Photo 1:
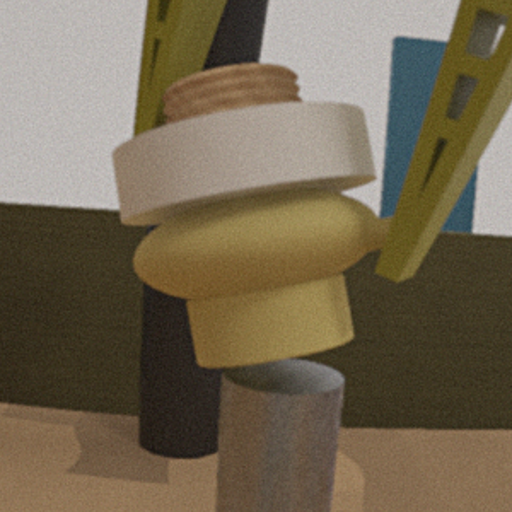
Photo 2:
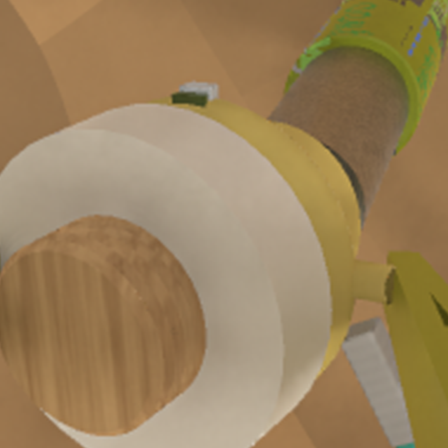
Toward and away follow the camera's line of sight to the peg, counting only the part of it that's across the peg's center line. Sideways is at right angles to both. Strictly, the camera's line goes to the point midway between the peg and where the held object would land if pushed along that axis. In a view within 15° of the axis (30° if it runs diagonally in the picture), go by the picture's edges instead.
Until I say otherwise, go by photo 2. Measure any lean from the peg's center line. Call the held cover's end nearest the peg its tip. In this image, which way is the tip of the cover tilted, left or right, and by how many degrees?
Right, 15.2 degrees

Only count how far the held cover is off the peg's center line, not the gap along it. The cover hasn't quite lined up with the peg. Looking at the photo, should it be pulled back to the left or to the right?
It should be pulled back to the right.

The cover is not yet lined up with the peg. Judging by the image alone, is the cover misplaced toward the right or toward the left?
Toward the left

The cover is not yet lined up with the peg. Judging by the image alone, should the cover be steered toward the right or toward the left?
Toward the right
